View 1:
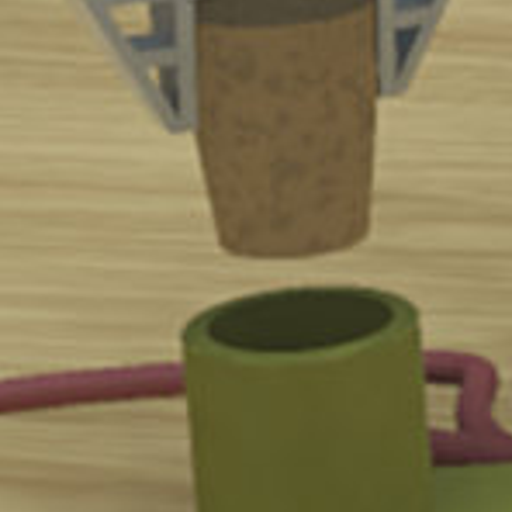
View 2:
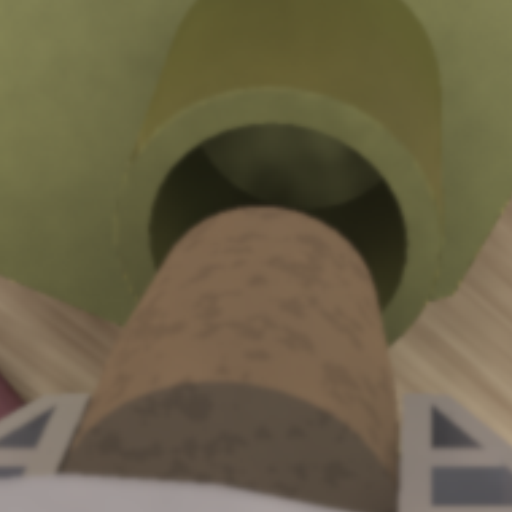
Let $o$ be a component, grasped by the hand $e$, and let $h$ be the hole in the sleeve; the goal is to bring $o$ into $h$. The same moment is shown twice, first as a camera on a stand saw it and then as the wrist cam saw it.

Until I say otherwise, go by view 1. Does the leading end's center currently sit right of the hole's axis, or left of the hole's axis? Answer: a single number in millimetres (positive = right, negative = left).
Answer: 0
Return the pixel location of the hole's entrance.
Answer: (300, 321)
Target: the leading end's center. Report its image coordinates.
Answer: (294, 237)
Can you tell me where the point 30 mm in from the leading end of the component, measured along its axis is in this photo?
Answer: (279, 52)
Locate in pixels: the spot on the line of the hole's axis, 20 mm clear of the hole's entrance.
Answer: (291, 201)
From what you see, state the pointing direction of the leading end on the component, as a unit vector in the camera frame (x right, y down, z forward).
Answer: [0.01, 0.96, 0.26]
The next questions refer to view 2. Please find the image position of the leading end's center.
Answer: (267, 306)
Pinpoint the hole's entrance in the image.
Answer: (278, 243)
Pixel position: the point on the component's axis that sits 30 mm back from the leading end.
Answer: (238, 473)
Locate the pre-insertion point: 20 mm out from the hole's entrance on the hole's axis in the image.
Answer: (263, 335)
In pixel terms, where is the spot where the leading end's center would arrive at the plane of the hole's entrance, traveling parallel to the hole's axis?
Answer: (278, 243)
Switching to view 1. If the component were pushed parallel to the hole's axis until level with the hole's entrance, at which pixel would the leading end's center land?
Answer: (301, 321)
